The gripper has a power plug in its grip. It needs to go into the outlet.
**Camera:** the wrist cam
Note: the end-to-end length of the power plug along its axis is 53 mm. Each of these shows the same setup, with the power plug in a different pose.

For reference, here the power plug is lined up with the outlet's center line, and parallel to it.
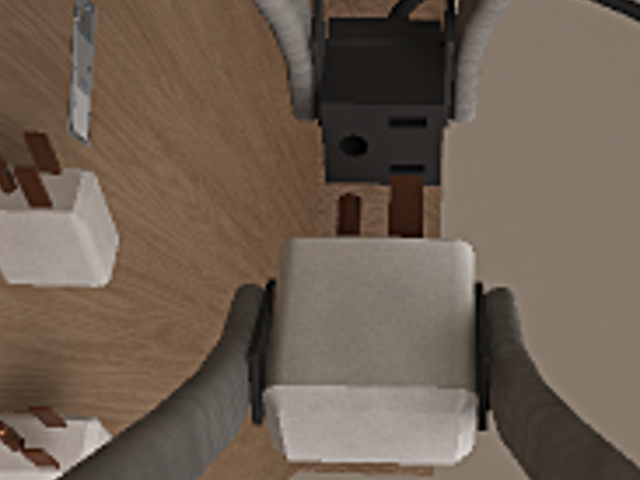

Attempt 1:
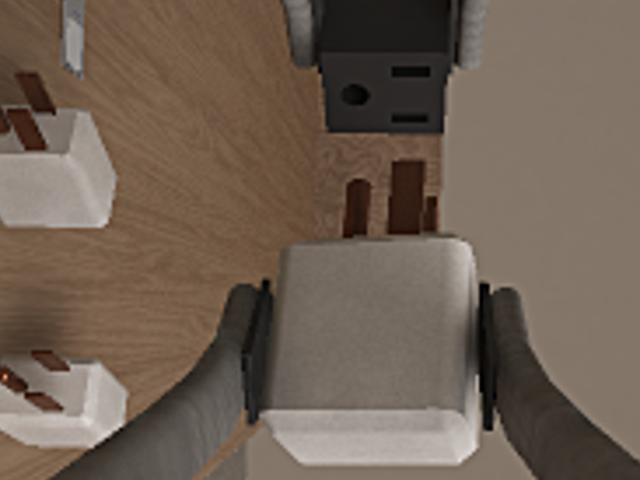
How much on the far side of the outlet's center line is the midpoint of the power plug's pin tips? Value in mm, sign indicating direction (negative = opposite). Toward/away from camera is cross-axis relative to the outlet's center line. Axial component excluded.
2.8
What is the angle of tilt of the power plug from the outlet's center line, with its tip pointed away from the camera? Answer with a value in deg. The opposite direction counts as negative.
-6
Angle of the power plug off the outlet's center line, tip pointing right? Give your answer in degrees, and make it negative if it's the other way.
2

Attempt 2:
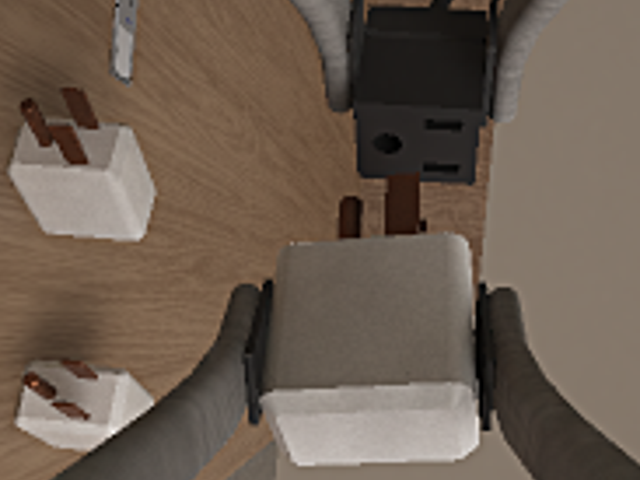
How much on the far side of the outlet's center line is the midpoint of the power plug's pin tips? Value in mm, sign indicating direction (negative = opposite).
2.9
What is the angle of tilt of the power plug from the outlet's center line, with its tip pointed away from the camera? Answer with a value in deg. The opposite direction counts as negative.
6
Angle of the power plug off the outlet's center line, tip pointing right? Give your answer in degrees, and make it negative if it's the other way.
-4

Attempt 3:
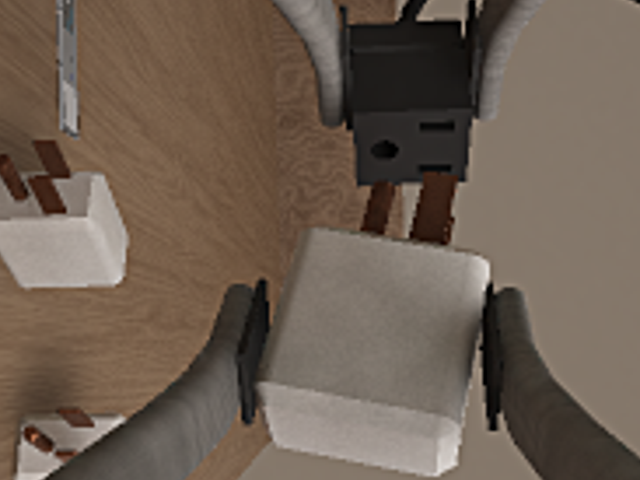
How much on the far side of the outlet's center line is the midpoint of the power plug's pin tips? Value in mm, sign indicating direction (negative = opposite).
-9.6
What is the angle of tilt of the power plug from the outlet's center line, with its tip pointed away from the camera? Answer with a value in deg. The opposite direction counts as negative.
-2
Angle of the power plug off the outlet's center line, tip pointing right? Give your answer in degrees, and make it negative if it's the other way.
15

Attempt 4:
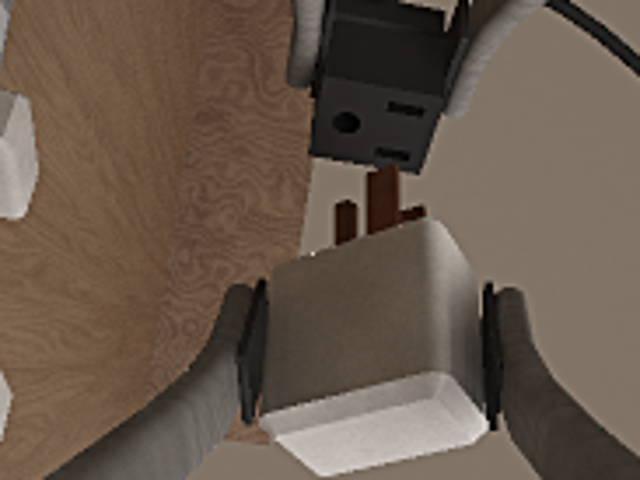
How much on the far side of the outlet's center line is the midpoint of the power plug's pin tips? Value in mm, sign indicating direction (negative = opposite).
1.6
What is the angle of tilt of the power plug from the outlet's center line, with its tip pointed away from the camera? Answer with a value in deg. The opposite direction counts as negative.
0
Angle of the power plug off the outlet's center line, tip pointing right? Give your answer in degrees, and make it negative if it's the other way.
-3

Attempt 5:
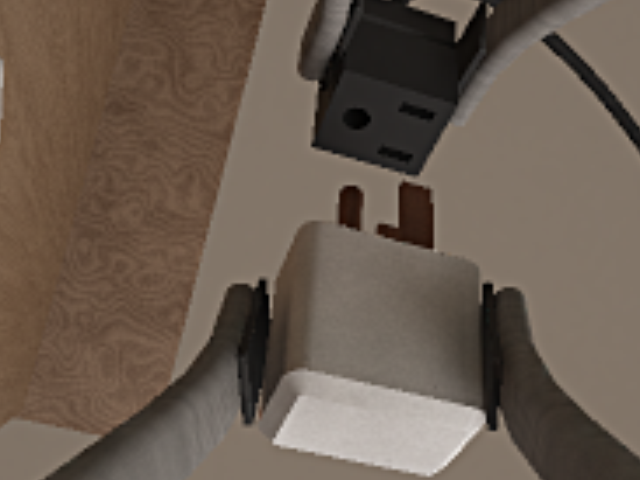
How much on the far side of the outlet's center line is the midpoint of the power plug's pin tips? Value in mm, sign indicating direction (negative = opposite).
-0.1
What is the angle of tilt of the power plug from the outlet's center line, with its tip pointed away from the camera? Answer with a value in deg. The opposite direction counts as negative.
0
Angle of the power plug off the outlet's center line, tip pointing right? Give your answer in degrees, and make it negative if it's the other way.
0
